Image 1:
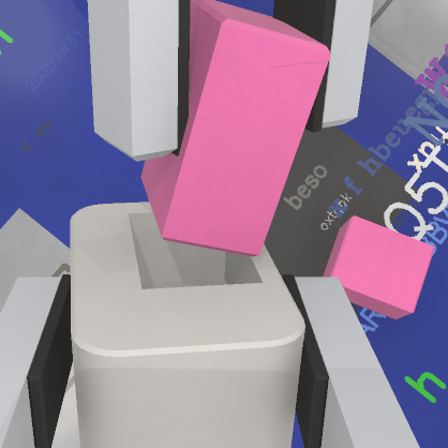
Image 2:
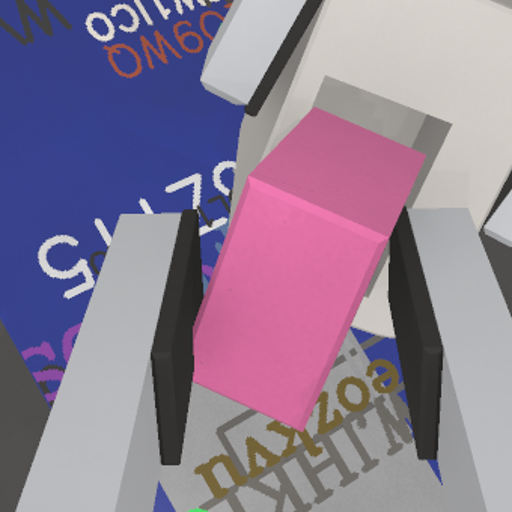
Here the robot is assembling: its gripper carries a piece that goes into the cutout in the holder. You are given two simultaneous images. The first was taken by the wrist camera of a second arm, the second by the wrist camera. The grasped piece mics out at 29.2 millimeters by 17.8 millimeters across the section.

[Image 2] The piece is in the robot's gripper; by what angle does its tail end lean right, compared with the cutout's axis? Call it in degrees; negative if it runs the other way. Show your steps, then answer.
Leading end at [336, 214]
30 mm back along its center line: [287, 292]
If it were straight, that would be at [346, 312]
The difference has a component of 56.3 px left
At about 7.92 px/mm, that's 56.3 / 7.92 = 7.1 mm
Its tail end leans asin(7.1 / 30) = 14° that way, so its leading end points right
Answer: -14
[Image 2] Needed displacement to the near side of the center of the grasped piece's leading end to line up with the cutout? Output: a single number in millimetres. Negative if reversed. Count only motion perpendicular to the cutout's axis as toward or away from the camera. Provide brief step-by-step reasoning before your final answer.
Image 2: leading end at [336, 214], cutout at [347, 192]
Image 1: leading end at [194, 217], cutout at [189, 244]
Let g be the gap along the axis, d the offset away from image 2's camera, and s the offset to the right in image 2
s ≈ -2.2 mm
In image 2 it looks 3.1 mm out along the axis: 0.39 g + 0.92 d + 0.02 s = 3.1
In image 1 it looks 5.2 mm out along the axis: 0.9 g + 0.34 d - 0.27 s = 5.2
Solving: g = 4.6 mm, d = 1.5 mm
Answer: 1.5
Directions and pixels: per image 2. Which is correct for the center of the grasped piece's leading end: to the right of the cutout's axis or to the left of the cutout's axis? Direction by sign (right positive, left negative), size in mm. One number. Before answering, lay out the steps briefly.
Leading end at [336, 214], cutout at [347, 192]
Gap along the axis ≈ 4.5 mm
Pushed straight in, it lands at [334, 202]
Its miss has a component of 14.2 px left
Scale that way ≈ 6.41 px/mm
Offset = 14.2 / 6.41 = 2.2 mm
Answer: -2.2
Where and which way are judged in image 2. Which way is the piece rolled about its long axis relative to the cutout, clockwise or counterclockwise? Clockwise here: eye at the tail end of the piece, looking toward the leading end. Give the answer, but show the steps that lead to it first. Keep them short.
Across its leading end, its midline runs from [287, 193] to [384, 236]
Matched to the cutout, that would run from [288, 192] to [384, 237]
So it's rolled about 2° counterclockwise
Answer: counterclockwise
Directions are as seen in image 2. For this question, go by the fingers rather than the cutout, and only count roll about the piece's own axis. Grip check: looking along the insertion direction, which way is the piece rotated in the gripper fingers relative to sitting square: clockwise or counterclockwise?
Clockwise
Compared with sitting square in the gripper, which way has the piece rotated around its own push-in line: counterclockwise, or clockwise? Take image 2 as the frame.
It has rotated clockwise, by 21 degrees.
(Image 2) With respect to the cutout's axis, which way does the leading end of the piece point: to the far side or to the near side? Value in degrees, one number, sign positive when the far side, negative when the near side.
6
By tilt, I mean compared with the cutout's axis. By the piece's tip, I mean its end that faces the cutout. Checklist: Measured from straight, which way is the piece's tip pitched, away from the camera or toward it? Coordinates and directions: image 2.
The tip is pitched 6° away from the camera.
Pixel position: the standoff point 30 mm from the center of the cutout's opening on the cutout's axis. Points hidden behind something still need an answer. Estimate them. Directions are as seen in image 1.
[192, 82]
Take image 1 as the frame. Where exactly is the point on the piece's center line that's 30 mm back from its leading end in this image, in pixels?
[243, 55]
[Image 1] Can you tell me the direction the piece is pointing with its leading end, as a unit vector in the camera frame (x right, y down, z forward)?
[-0.26, 0.85, 0.46]
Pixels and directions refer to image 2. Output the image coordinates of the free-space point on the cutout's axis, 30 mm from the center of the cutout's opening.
[360, 283]
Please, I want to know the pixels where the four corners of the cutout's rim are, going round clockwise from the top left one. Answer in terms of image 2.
[325, 74], [452, 123], [368, 298], [249, 257]
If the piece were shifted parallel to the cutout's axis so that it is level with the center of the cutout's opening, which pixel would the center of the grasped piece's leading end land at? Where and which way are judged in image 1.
[194, 239]
